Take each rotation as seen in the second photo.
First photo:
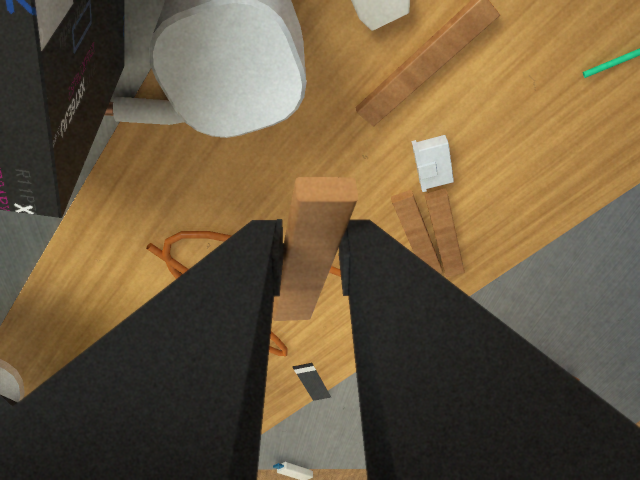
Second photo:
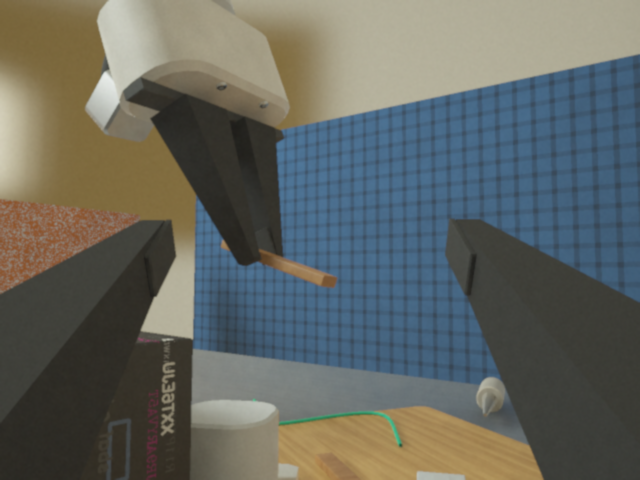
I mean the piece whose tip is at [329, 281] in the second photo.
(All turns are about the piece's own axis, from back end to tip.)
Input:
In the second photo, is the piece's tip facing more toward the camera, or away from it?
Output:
Toward
